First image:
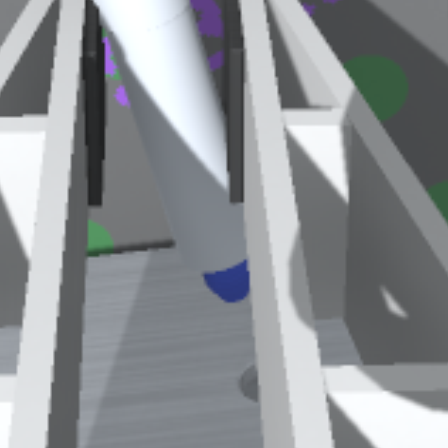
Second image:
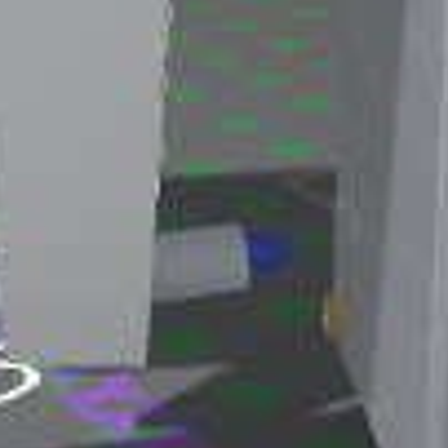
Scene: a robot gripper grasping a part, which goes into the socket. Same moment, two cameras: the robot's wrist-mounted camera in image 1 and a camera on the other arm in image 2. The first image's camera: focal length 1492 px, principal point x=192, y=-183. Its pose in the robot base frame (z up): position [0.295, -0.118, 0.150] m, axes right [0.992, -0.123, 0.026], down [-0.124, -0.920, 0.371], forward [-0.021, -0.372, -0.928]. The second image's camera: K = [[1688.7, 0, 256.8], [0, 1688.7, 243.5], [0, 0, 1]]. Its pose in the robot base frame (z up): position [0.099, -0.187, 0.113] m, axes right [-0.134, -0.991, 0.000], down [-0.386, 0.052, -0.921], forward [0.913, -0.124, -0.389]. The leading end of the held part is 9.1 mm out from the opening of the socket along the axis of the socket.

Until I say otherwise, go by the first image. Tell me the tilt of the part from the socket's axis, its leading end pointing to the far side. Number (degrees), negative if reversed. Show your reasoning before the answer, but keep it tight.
If it were straight, the part would be seen about 51° from end-on
It's seen about 53° from end-on
Its rear end leans 53 - 51 = 2° to the far side, so its leading end points to the near side
=> -2
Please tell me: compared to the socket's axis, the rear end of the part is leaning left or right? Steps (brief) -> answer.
Leading end at x=235, y=292
30 mm back along its center line: x=152, y=32
If it were straight, that would be at x=198, y=29
The difference has a component of 46.1 px left
At about 10.85 px/mm, that's 46.1 / 10.85 = 4.2 mm
Its rear end leans asin(4.2 / 30) = 8° that way, so its leading end points right
=> Left
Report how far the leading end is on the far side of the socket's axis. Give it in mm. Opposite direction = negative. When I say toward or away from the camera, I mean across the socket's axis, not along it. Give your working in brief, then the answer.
The first image: leading end at x=235, y=292, socket at x=267, y=379
The second image: leading end at x=286, y=249, socket at x=355, y=222
Let g be the gap along the axis, d the offset away from the first image's camera, and s the offset to the right in the first image
s ≈ -2.0 mm
In the first image it looks 8.3 mm out along the axis: 0.74 g + 0.68 d + 0.01 s = 8.3
In the second image it looks 2.9 mm across the axis (down is positive): 0.94 d - 0.35 s = 2.9
Solving: g = 9.1 mm, d = 2.3 mm
=> 2.3
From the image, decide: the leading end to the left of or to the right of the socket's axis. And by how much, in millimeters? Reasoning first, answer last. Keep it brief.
Leading end at x=235, y=292, socket at x=267, y=379
Gap along the axis ≈ 9.1 mm
Pushed straight in, it lands at x=245, y=365
Its miss has a component of 20.2 px left
Scale that way ≈ 9.92 px/mm
Offset = 20.2 / 9.92 = 2.0 mm
=> Left, 2.0 mm
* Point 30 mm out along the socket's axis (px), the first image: x=233, y=124
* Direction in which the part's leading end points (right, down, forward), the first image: [0.26, 0.90, 0.33]
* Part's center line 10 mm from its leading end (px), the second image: x=208, y=260
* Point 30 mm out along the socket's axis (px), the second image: x=117, y=235
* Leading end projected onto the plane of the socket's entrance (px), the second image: x=358, y=245
